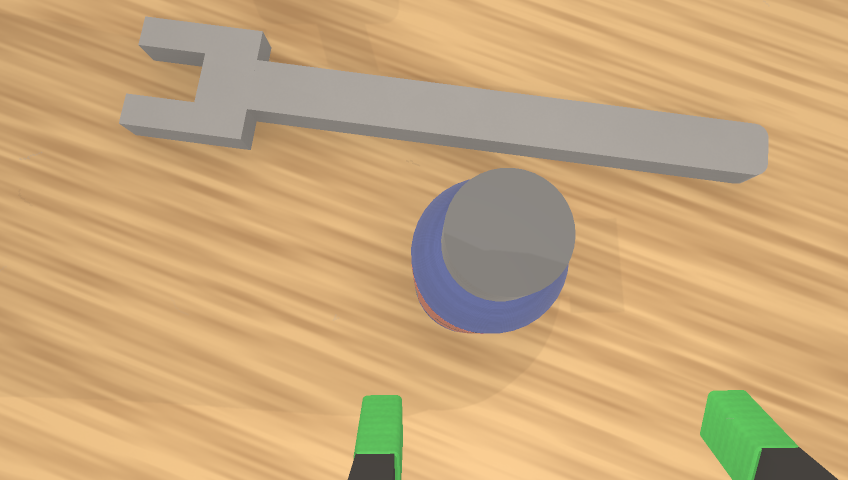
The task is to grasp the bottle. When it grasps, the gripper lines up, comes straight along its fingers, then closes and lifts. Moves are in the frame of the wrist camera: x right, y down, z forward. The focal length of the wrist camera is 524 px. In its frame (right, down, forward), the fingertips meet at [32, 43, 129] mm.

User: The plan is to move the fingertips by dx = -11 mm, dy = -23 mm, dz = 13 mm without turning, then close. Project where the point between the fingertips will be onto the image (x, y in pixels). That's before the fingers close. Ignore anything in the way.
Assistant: [502, 315]

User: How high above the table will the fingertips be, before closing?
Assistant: 74 mm

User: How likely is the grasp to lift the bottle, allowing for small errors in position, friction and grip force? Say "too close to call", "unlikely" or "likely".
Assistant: unlikely
